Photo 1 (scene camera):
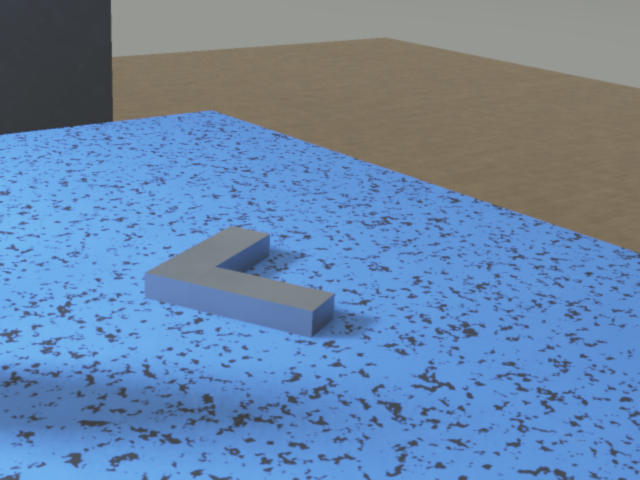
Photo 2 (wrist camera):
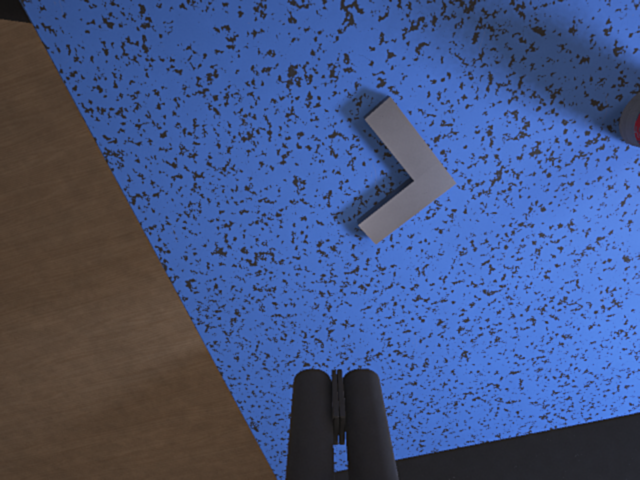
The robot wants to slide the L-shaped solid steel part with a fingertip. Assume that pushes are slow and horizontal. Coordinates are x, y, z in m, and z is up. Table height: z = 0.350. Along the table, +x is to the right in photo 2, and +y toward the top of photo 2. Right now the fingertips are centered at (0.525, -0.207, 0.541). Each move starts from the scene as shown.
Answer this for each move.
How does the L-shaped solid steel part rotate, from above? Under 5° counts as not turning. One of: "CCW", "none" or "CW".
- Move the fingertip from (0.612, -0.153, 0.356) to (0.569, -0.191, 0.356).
CCW
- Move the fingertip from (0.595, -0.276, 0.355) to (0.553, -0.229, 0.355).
CW
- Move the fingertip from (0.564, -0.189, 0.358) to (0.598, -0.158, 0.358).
CW
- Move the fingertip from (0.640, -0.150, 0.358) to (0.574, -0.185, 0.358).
CCW
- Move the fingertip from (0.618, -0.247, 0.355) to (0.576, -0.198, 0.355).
CW
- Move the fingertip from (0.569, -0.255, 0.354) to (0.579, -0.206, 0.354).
CW
